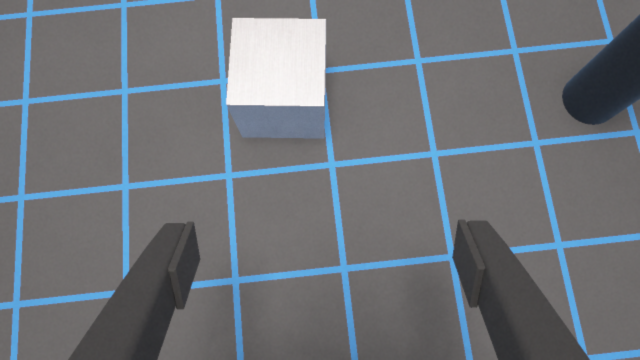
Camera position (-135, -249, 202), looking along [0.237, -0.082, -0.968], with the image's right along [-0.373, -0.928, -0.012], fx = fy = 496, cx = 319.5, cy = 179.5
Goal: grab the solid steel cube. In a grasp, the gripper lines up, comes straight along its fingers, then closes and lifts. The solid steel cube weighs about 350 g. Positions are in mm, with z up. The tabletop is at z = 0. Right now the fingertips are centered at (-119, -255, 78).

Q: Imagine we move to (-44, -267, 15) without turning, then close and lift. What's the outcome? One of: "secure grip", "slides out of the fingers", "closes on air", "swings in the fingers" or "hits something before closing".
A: secure grip
